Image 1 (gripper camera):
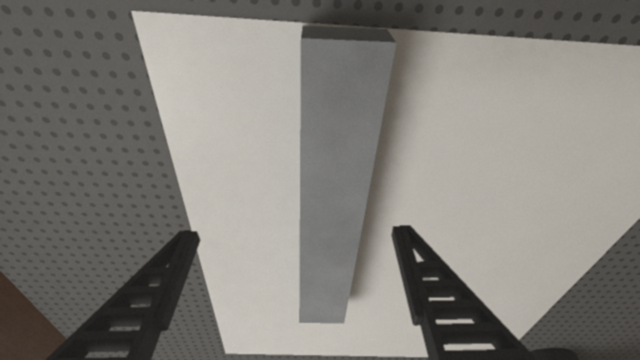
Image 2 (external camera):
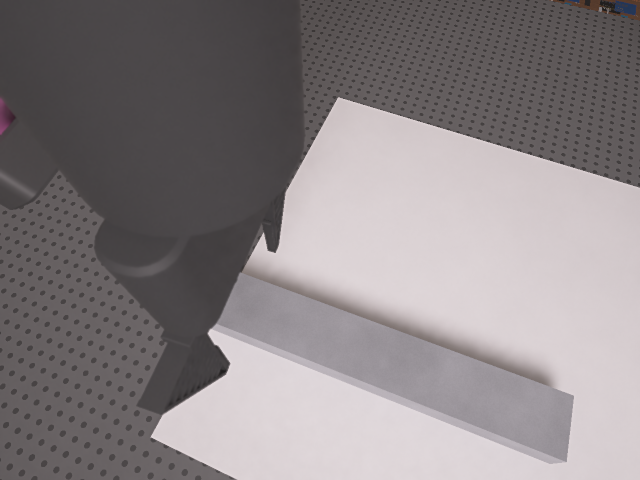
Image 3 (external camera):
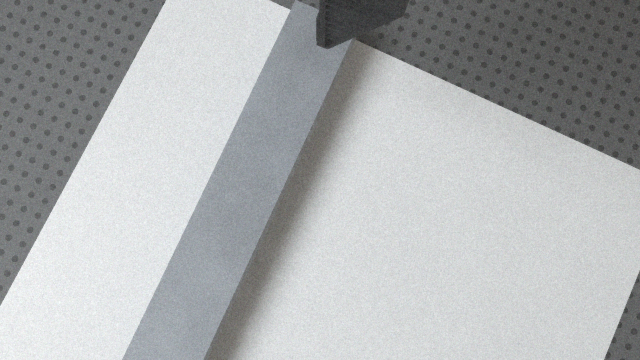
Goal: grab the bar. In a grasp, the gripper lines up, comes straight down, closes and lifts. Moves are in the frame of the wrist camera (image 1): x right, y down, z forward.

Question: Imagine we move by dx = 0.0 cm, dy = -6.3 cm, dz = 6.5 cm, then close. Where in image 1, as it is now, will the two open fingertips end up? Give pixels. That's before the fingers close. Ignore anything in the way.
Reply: (243, 102) and (364, 99)

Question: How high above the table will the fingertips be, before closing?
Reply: 0.5 cm

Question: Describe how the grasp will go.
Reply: A finger hits the bar on the way in.

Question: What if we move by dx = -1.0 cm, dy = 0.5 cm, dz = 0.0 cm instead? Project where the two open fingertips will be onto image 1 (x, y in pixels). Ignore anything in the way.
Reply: (169, 247) and (361, 243)

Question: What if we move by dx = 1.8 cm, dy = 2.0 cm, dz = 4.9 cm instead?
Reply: (272, 257) and (405, 254)

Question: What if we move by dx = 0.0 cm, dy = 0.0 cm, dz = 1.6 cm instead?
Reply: (214, 227) and (382, 223)

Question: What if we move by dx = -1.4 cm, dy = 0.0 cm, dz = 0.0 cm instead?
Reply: (159, 234) and (351, 230)
